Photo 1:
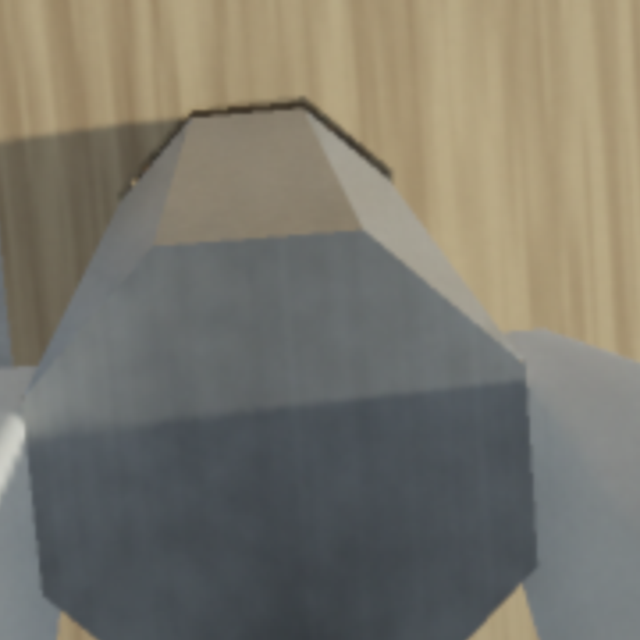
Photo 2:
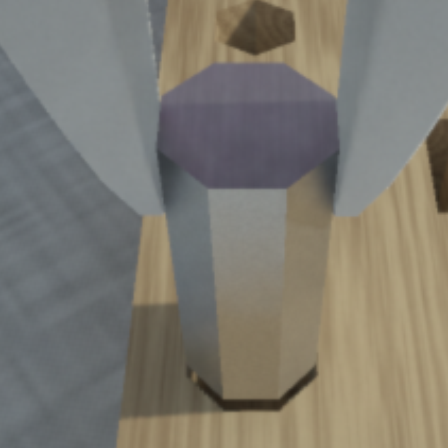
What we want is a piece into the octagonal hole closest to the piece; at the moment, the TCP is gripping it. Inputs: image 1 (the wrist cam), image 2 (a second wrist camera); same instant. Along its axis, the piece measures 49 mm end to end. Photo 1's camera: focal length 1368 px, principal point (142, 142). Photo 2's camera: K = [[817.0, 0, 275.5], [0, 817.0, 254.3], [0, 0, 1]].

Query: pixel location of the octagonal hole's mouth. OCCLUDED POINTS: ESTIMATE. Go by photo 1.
(258, 236)

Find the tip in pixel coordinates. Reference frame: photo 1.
(258, 246)

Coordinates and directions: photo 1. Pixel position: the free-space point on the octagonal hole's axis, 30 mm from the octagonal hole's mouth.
(267, 336)

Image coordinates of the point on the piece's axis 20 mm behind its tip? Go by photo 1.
(263, 309)

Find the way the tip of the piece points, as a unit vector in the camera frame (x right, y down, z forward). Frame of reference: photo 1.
[0.07, -0.12, 0.99]

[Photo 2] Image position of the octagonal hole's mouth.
(252, 352)

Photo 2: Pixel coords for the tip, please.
(251, 342)

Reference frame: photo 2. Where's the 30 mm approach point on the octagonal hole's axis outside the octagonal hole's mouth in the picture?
(250, 241)

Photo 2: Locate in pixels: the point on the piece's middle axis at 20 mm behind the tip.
(250, 270)

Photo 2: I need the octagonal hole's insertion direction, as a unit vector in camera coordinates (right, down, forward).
[-0.02, 0.60, 0.80]

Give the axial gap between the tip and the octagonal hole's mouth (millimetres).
3.4

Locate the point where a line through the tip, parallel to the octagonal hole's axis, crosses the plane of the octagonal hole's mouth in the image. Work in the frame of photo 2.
(251, 352)

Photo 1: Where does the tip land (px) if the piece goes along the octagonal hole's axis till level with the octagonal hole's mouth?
(257, 237)

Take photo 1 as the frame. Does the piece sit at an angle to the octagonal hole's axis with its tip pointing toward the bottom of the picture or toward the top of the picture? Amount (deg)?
0°

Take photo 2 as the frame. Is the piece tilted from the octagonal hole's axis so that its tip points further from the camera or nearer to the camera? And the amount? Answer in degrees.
0°
